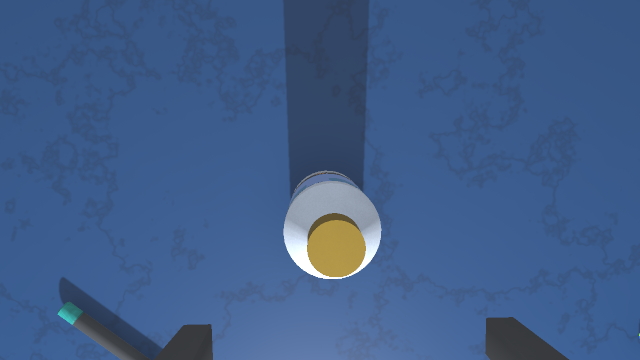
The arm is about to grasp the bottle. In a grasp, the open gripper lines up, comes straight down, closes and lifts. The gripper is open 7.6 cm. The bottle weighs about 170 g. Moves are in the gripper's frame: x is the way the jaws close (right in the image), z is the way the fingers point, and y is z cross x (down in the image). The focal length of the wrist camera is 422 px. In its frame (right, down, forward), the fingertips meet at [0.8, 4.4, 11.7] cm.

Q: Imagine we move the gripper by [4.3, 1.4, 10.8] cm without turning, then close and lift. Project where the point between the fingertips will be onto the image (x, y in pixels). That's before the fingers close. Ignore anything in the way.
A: [411, 265]

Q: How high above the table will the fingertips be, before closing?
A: 9.9 cm

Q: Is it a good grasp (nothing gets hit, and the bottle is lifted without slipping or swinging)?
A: No

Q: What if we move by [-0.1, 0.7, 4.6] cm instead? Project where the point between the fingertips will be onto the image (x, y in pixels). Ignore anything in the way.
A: [336, 299]

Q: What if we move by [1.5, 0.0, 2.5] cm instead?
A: [387, 303]

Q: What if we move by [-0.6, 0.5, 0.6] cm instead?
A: [326, 344]
